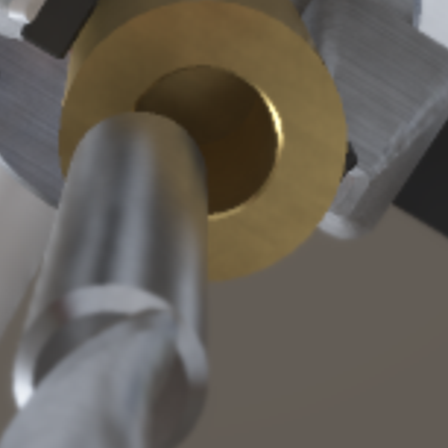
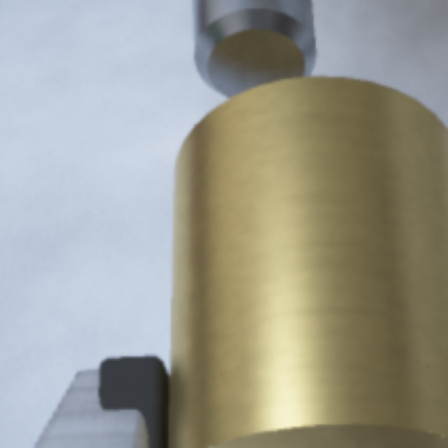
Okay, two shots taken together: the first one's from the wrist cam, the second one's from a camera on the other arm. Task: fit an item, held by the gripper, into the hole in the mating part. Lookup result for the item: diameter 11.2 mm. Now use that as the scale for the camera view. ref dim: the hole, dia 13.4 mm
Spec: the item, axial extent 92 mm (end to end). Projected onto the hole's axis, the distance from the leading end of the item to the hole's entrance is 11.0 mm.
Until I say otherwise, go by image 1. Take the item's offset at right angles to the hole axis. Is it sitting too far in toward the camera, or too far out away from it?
Too far in toward the camera

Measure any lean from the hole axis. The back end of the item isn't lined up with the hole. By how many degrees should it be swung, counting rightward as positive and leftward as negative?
+2°

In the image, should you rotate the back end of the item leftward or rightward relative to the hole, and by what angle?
Rightward, 2°

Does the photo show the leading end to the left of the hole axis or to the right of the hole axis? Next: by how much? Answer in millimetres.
5.7 mm left

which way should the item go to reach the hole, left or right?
right

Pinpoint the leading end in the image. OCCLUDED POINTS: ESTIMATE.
(138,175)

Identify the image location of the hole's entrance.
(202,143)

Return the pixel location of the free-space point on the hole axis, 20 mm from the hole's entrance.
(214,215)

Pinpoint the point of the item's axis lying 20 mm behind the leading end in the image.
(127,259)

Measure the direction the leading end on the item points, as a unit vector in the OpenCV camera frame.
[0.04, -0.15, 0.99]

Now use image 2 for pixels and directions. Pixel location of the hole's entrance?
(316,185)

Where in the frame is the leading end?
(256,68)

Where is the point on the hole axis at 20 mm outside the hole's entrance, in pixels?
(309,13)

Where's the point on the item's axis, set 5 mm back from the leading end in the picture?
(253,24)

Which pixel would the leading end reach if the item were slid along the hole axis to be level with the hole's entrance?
(257,167)

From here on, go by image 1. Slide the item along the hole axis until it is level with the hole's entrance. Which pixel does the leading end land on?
(137,138)

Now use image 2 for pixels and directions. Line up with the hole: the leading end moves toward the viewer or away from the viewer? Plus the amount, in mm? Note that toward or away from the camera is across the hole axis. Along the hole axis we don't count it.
2.5 mm away

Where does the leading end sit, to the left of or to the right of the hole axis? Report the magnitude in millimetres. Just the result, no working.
5.2 mm left

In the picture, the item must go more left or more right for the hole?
More right
